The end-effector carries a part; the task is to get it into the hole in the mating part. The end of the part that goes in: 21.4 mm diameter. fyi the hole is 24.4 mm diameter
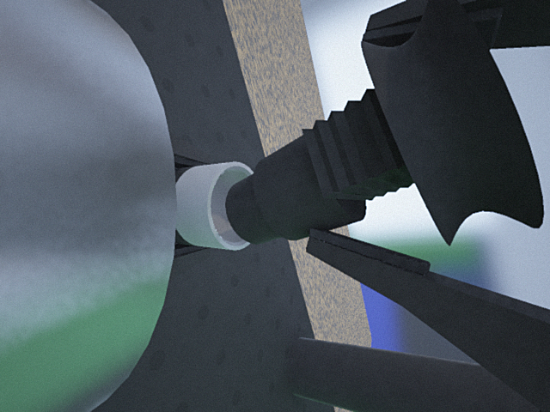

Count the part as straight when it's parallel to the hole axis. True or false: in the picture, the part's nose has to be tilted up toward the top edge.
True

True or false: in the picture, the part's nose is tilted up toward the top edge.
False

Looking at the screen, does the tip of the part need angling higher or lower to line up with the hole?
Higher

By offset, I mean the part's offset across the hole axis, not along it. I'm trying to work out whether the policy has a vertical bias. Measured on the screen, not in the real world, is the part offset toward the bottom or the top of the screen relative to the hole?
Bottom

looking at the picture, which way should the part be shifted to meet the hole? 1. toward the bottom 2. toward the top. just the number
2

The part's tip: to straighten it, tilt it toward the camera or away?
Toward, by 7°.

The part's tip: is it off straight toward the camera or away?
Away, by 7°.

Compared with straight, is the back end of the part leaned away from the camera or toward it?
Toward the camera
